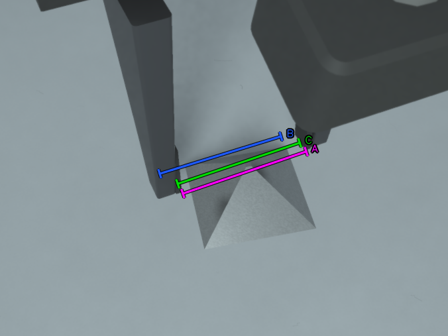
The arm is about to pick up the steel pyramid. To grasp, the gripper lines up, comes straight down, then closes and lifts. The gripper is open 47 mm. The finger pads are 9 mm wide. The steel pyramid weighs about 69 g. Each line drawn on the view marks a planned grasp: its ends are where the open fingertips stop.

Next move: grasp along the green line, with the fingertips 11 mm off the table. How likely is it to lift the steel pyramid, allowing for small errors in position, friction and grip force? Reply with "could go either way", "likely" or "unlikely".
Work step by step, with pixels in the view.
Open fingertips: (177, 183) and (299, 142)
Way in: clear.
The fingers overlap it by 5 mm from their tips.
They meet a corner or a slope.
That's too steep for friction to hold.
Answer: unlikely
